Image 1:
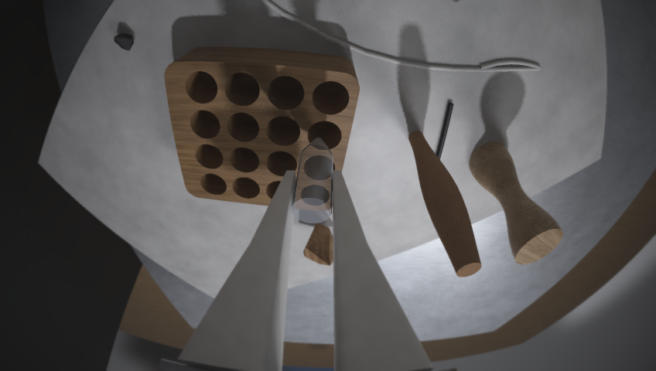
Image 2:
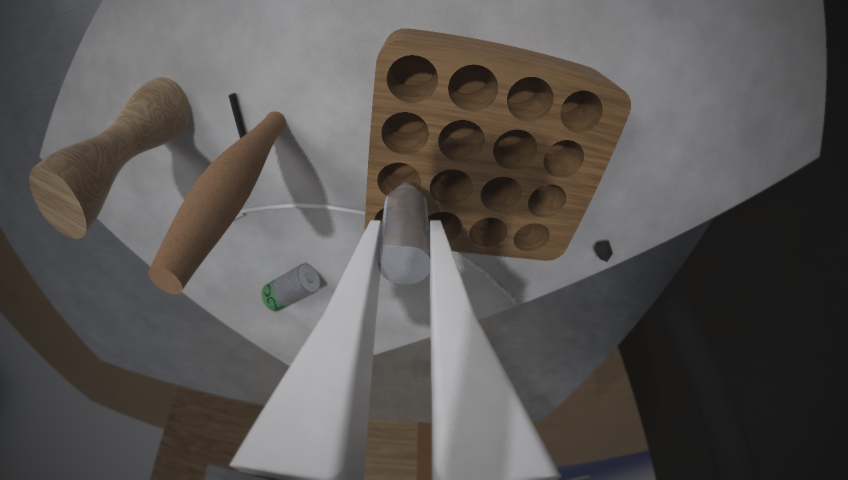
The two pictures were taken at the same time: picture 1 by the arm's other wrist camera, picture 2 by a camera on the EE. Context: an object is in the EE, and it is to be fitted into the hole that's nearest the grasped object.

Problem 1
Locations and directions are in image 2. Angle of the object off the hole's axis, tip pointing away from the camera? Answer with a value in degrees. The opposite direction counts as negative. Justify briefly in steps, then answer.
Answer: Tip at (406, 186)
50 mm back along its center line: (405, 247)
If it were straight, that would be at (401, 253)
The difference has a component of 5.6 px toward the camera
At about 1.76 px/mm, that's 5.6 / 1.76 = 3.2 mm
Its back end leans asin(3.2 / 50) = 4° that way, so its tip points away from the camera
So: 4
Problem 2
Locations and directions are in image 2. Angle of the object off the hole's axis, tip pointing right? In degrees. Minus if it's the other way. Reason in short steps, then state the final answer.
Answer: Tip at (406, 186)
50 mm back along its center line: (405, 247)
If it were straight, that would be at (401, 253)
The difference has a component of 2.9 px right
At about 2.43 px/mm, that's 2.9 / 2.43 = 1.2 mm
Its back end leans asin(1.2 / 50) = 1° that way, so its tip points left
So: -1
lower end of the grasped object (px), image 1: (318, 140)
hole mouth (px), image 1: (324, 136)
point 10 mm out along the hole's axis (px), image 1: (324, 143)
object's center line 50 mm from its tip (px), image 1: (313, 195)
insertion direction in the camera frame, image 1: [0.00, -0.66, 0.75]
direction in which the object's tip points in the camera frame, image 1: [0.03, -0.71, 0.71]
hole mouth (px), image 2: (399, 181)
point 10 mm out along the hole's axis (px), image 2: (397, 192)
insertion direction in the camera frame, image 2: [0.00, -0.67, 0.74]
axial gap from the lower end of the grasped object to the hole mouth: 5.2 mm
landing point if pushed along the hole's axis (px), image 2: (406, 181)
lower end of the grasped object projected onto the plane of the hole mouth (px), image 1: (318, 136)
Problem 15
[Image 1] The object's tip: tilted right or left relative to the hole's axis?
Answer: right
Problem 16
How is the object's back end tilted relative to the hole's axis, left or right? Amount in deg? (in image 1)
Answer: left, 2°
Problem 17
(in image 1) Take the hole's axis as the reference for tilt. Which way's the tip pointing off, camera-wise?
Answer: Toward the camera.
